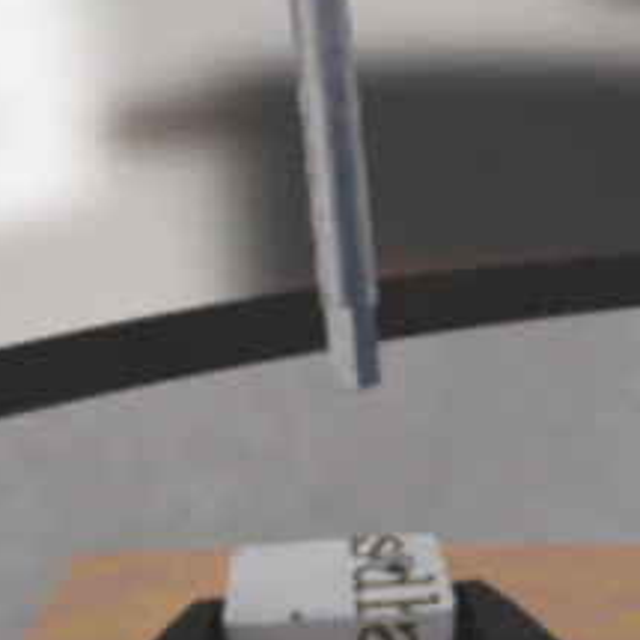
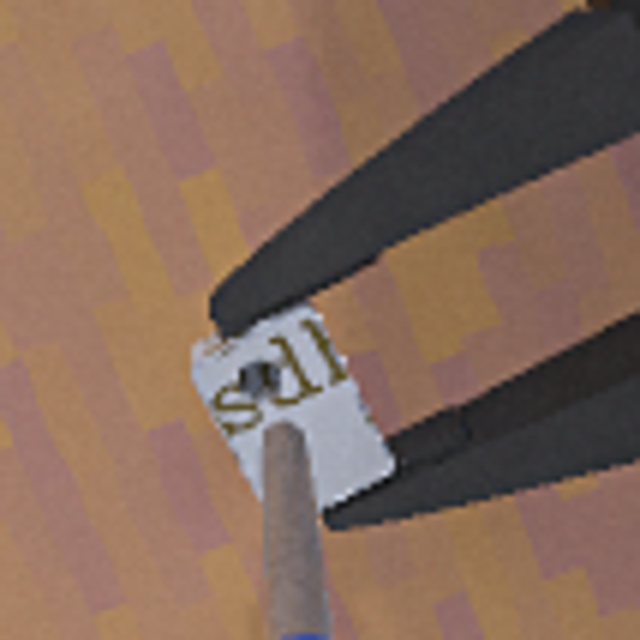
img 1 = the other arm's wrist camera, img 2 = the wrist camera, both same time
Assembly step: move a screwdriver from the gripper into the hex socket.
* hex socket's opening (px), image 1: [394, 562]
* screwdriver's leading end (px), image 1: [357, 385]
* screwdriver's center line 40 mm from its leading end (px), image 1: [324, 52]
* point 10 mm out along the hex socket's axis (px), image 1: [391, 493]
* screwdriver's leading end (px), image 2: [283, 441]
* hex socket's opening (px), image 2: [259, 380]
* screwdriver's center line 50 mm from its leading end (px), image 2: [295, 577]
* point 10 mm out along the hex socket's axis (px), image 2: [262, 395]
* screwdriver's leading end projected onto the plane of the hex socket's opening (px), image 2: [274, 400]
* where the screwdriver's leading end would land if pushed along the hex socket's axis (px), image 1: [367, 566]
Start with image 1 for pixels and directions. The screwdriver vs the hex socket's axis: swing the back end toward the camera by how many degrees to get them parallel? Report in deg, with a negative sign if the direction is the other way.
3
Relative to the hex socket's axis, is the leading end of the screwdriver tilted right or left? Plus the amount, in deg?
right, 2°
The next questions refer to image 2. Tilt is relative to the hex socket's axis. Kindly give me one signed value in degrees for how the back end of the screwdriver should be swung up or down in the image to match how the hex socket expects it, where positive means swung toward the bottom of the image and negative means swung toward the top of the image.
-3°
